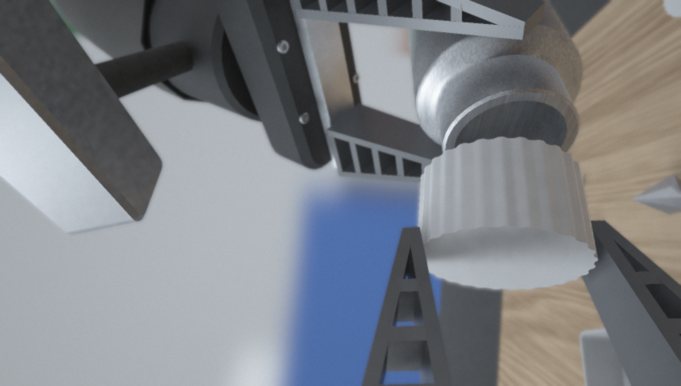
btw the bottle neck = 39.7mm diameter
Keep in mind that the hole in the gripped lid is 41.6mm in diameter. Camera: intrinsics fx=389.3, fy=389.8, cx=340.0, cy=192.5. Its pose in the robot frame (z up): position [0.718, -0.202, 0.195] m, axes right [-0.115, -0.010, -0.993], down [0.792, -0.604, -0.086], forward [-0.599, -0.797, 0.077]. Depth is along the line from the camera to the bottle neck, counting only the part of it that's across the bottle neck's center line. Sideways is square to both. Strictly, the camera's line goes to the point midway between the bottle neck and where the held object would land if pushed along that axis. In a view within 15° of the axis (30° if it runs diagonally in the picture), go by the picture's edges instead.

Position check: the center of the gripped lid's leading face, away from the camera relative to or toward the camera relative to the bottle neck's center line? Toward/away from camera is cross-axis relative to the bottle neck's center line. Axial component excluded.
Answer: away
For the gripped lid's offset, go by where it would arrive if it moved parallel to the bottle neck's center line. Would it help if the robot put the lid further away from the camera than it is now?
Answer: No
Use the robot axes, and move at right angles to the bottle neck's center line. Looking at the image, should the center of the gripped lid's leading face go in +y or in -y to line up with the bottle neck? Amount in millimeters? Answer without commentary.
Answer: +y, 7.7 mm
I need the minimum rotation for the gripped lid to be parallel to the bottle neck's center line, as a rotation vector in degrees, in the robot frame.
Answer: [0, 5, 9]
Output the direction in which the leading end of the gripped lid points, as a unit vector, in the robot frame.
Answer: [-0.99, 0.12, -0.04]
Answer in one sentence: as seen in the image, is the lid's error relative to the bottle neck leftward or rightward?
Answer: Its error is leftward.
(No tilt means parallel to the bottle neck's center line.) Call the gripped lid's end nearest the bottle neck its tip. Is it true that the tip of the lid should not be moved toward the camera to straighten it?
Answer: Yes
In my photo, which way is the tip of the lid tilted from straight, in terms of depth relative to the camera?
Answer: Toward the camera
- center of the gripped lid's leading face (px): [495, 183]
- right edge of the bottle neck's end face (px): [577, 123]
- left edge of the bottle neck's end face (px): [447, 160]
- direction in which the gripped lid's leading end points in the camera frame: [0.15, -0.85, 0.50]
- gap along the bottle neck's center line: 10.1 mm
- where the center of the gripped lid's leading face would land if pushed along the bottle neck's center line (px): [489, 160]
